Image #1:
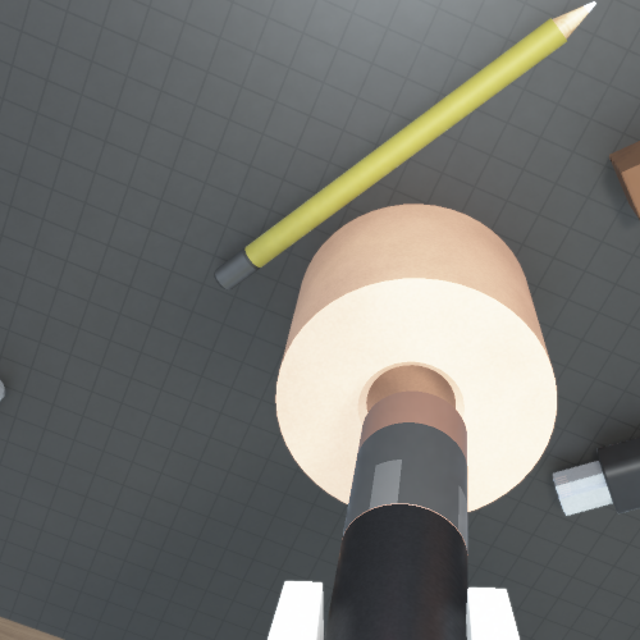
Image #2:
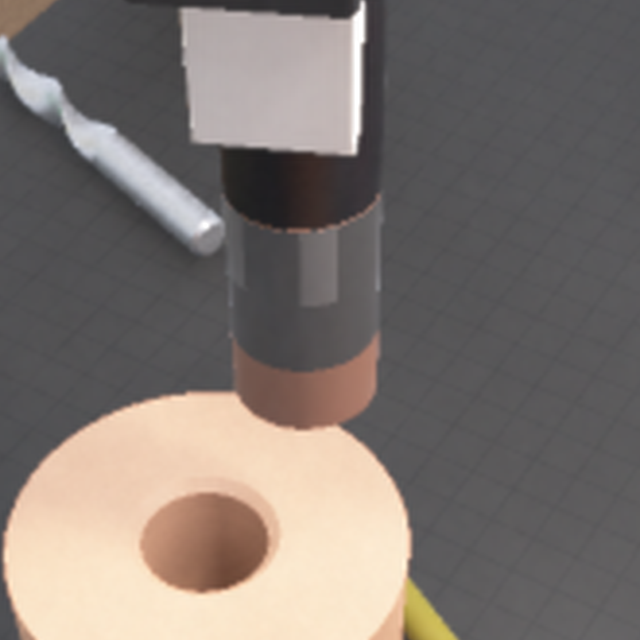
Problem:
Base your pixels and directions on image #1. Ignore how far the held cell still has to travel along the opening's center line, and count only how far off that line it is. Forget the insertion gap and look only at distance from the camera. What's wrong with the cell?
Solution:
Too close to the camera.
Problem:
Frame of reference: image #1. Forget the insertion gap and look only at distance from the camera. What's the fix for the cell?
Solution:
Move it away from the camera.
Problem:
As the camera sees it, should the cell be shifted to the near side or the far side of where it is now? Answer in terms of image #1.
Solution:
the far side
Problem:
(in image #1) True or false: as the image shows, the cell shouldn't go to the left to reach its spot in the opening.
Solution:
False
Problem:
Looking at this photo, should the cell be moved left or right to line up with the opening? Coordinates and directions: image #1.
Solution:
It should be moved left.
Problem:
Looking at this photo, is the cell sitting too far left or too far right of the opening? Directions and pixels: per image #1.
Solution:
It's sitting too far right.
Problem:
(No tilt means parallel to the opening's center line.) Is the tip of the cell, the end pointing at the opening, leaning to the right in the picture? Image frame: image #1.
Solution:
Yes
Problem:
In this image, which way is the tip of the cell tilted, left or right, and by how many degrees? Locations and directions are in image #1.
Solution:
Right, 3 degrees
